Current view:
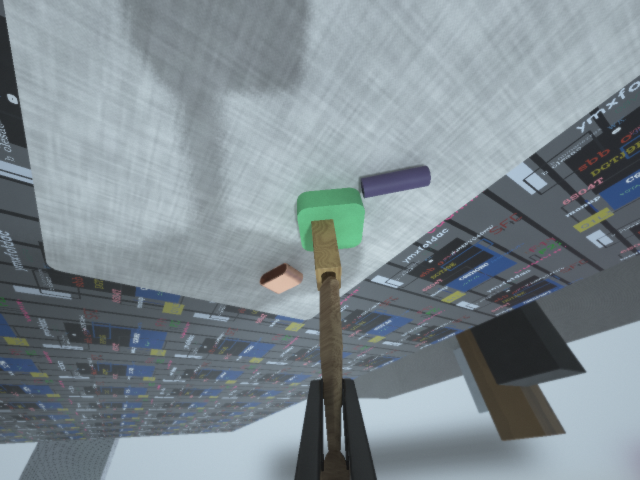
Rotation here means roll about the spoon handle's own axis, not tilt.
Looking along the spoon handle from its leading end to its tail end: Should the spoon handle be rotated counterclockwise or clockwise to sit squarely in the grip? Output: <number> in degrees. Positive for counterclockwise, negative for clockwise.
-30
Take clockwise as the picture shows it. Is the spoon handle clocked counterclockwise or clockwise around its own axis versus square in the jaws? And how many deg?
Clockwise, 30°
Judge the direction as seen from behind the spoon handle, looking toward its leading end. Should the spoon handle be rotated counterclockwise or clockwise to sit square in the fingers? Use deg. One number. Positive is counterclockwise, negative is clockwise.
30
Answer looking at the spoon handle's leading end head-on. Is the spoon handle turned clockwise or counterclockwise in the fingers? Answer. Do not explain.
Counterclockwise
